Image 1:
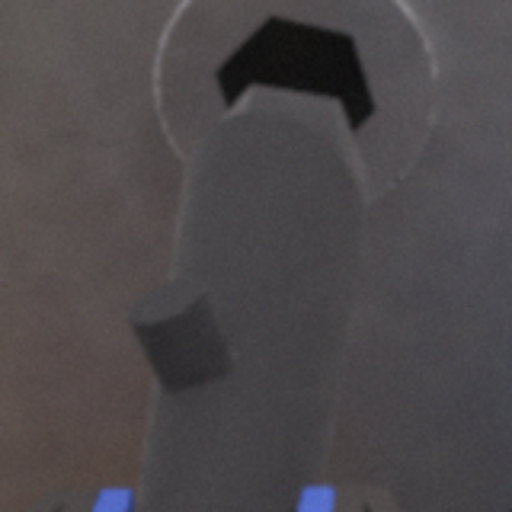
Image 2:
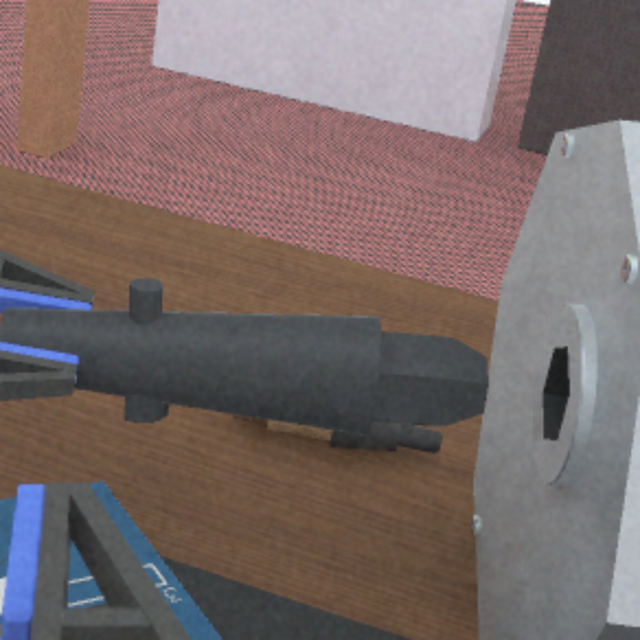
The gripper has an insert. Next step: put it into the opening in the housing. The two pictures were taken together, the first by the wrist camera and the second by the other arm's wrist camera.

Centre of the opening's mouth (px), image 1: [295, 91]
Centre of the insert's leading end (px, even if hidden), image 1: [288, 135]
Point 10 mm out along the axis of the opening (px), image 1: [289, 119]
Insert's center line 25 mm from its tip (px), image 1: [272, 231]
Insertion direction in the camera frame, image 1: [-0.02, -0.40, 0.92]
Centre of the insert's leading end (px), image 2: [482, 386]
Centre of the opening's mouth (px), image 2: [555, 393]
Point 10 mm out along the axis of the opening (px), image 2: [503, 386]
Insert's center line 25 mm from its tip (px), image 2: [351, 374]
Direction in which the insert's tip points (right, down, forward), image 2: [0.99, 0.09, -0.07]
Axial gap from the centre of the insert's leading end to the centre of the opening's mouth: 14 mm
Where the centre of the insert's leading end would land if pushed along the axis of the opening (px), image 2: [555, 395]
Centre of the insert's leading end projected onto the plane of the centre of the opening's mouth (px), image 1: [297, 95]
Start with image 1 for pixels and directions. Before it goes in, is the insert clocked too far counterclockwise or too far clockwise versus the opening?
counterclockwise
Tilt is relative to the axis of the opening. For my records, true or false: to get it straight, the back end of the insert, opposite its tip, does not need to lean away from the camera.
True
